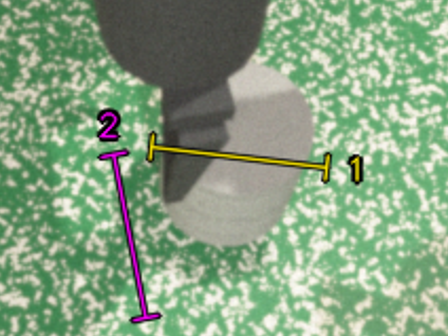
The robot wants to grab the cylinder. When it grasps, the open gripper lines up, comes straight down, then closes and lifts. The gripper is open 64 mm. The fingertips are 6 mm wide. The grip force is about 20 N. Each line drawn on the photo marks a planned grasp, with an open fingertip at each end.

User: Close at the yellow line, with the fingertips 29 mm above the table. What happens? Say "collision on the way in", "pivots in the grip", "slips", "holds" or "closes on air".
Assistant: holds
